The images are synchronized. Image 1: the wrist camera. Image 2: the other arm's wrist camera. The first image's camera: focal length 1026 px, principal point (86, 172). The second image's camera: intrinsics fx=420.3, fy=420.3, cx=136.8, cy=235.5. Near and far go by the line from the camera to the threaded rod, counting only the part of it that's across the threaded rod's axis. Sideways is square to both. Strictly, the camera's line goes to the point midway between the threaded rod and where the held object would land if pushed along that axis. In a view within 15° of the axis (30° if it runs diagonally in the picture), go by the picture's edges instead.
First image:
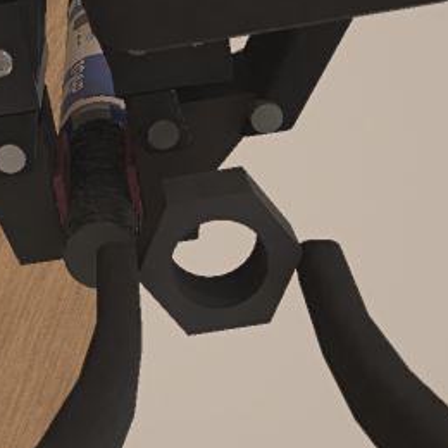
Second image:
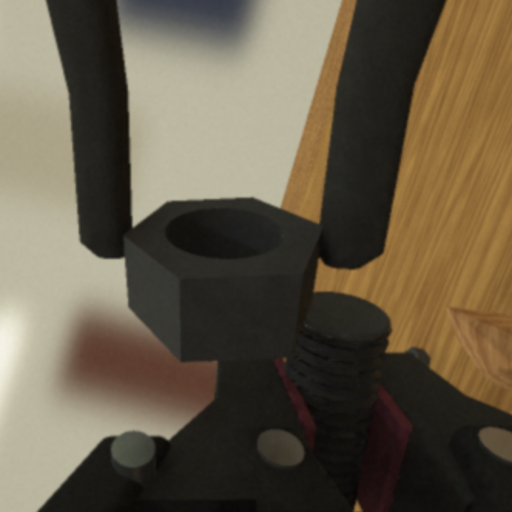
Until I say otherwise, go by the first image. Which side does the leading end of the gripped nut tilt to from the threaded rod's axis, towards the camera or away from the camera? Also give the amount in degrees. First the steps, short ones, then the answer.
Leading end at (210, 235)
10 mm back along its center line: (219, 264)
If it were straight, that would be at (218, 273)
The difference has a component of 7.8 px towards the camera
At about 6.44 px/mm, that's 7.8 / 6.44 = 1.2 mm
Its tail end leans asin(1.2 / 10) = 7° that way, so its leading end points away from the camera
=> Away, 7°

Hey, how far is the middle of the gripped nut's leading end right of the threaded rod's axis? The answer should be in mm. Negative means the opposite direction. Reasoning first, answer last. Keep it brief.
Leading end at (210, 235), threaded rod at (103, 257)
Gap along the axis ≈ 2.3 mm
Pushed straight on, it lands at (209, 227)
Its miss has a component of 108.8 px right
Scale that way ≈ 6.95 px/mm
Offset = 108.8 / 6.95 = 15.7 mm
=> 15.7

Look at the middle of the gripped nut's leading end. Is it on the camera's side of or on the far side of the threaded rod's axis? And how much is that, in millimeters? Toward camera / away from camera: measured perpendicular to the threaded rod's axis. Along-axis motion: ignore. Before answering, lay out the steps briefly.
The first image: leading end at (210, 235), threaded rod at (103, 257)
The second image: leading end at (219, 306), threaded rod at (339, 310)
Let g be the gap along the axis, d the offset away from the first image's camera, and s the offset to the right in the first image
s ≈ 15.6 mm
In the first image it looks -3.0 mm out along the axis: 0.52 g + 0.85 d - 0.09 s = -3.0
In the second image it looks -2.3 mm out along the axis: 0.89 g + 0.42 d - 0.18 s = -2.3
Solving: g = 2.0 mm, d = -3.1 mm
=> Camera's side, 3.1 mm

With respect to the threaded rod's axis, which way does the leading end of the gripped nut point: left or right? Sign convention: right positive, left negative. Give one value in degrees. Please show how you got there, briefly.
Leading end at (210, 235)
10 mm back along its center line: (219, 264)
If it were straight, that would be at (218, 273)
The difference has a component of 1.7 px right
At about 7.62 px/mm, that's 1.7 / 7.62 = 0.2 mm
Its tail end leans asin(0.2 / 10) = 1° that way, so its leading end points left
=> -1

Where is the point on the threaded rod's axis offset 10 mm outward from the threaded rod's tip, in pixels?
(103, 295)

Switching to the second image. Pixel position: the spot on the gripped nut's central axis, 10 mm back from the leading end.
(222, 232)

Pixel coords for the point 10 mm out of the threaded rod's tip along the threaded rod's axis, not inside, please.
(351, 237)

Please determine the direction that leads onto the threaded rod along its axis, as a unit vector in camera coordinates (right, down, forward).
[0.02, 0.94, 0.33]

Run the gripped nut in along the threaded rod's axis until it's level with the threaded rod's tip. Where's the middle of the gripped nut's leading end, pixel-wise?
(218, 322)
